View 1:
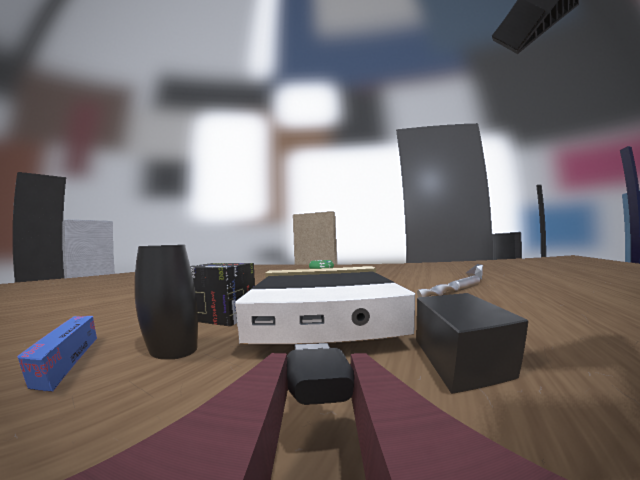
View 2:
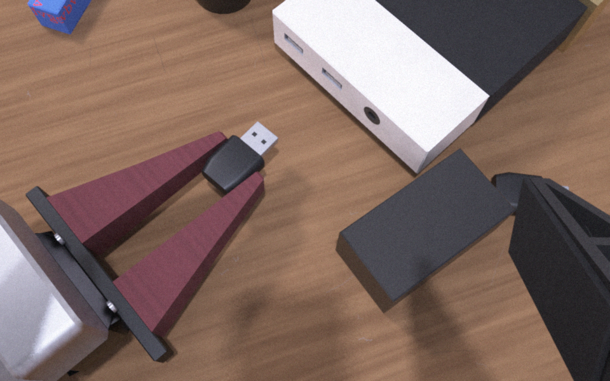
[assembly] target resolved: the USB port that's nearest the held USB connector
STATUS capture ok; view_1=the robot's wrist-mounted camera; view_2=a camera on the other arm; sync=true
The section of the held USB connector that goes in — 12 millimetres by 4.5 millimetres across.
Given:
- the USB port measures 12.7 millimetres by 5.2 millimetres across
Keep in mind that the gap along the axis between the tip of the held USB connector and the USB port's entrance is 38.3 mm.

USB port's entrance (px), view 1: (311, 319)
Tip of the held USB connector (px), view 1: (311, 349)
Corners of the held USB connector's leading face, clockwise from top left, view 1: (295, 344), (327, 343), (327, 354), (295, 355)
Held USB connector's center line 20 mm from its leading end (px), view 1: (318, 371)
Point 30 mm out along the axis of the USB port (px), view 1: (311, 340)
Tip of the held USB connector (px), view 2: (268, 131)
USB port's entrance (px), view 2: (331, 79)
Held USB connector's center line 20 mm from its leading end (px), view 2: (236, 163)
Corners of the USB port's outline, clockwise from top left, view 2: (322, 66), (342, 85), (341, 91), (321, 73)
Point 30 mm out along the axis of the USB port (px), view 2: (282, 119)
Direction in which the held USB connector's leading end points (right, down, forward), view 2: [0.65, -0.69, 0.32]
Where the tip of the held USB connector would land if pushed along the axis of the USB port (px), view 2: (331, 79)
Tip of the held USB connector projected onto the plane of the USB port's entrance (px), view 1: (312, 320)

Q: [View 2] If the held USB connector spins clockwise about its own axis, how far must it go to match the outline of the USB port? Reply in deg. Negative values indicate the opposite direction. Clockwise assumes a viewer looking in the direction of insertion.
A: -2.3

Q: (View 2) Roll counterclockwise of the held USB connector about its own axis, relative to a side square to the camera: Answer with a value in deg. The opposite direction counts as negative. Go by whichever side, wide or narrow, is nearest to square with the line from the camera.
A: 18.4

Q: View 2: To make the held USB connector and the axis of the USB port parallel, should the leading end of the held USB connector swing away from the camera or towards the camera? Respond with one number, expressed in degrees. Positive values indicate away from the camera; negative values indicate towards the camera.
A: -4.7

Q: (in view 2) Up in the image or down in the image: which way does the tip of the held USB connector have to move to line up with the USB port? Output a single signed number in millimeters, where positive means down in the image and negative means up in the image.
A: -0.2

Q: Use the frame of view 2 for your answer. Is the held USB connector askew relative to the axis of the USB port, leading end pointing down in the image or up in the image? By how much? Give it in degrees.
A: 5.0 degrees up

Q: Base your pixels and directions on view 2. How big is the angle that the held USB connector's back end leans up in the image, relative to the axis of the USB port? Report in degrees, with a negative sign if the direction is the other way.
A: -5.0

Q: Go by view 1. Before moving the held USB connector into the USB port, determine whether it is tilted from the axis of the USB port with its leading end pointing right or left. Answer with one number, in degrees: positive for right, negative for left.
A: -6.3

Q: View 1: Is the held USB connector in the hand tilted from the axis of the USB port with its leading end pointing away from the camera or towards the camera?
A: Away

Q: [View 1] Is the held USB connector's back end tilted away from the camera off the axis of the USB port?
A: No
